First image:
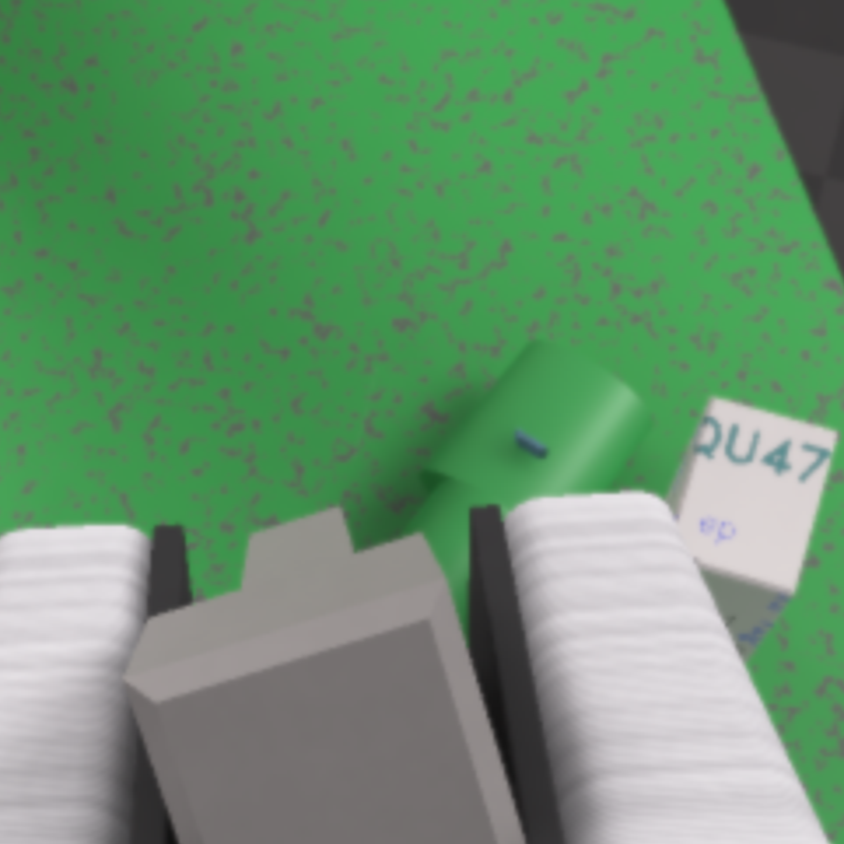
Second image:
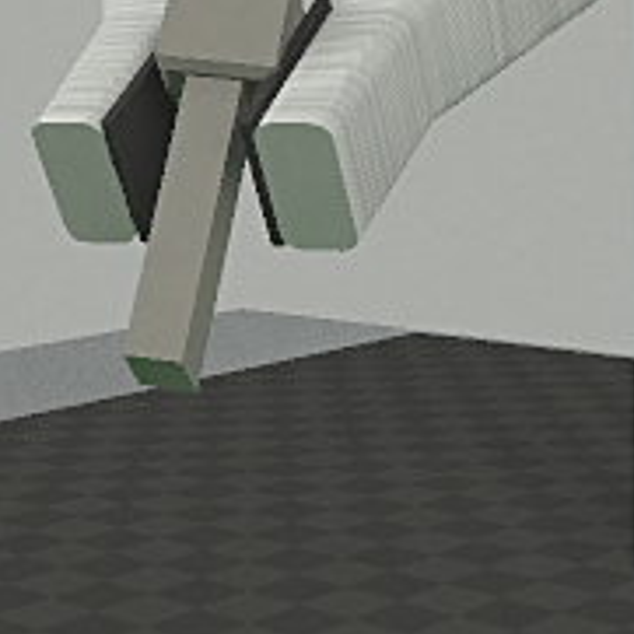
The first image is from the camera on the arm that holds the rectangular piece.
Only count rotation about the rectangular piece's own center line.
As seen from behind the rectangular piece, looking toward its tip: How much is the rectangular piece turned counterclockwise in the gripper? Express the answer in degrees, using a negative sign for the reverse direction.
14
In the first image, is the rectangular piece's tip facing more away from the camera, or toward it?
away
